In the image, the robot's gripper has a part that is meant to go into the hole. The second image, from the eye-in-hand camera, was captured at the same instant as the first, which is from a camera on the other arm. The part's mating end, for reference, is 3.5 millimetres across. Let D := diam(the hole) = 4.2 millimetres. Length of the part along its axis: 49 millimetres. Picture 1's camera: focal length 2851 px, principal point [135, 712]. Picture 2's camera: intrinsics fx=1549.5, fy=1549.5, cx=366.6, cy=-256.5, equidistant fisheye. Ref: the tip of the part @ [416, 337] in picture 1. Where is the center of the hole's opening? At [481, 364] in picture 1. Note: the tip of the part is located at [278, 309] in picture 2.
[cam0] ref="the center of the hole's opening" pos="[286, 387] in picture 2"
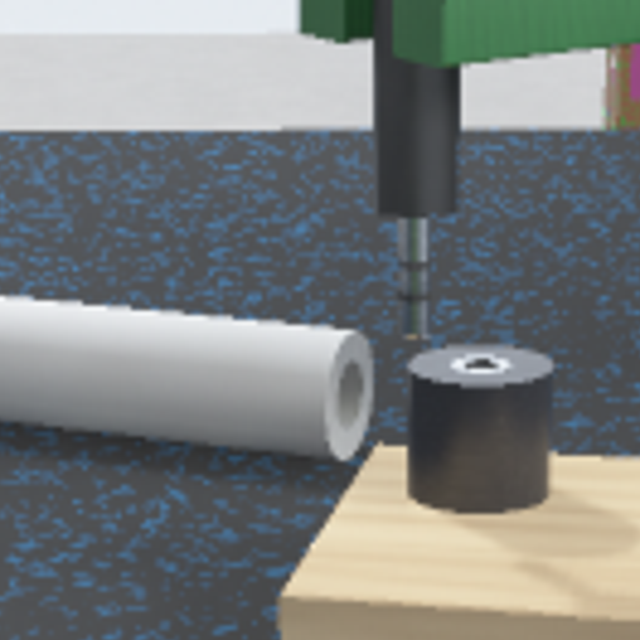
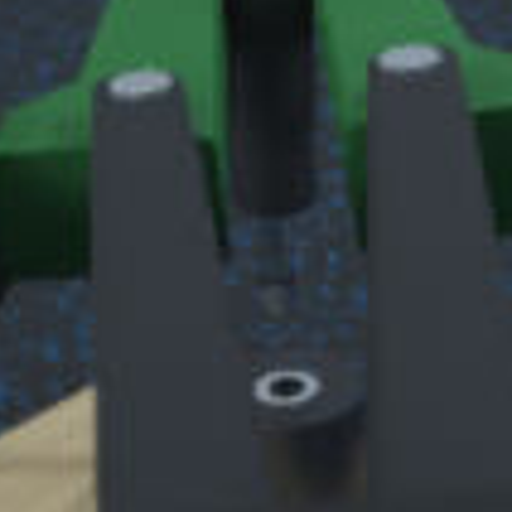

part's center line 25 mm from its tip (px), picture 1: [416, 108]
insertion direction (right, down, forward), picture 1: [0.03, 0.92, 0.38]
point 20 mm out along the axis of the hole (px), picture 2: [267, 221]
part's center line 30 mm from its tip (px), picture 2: [269, 58]
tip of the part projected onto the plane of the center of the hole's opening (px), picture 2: [282, 345]
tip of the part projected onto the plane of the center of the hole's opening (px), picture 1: [415, 377]
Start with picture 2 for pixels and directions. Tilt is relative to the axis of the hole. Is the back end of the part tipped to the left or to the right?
right
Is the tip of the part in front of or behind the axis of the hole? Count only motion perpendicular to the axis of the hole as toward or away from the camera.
behind
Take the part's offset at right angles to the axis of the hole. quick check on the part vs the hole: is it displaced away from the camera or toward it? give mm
away from the camera, 8.9 mm
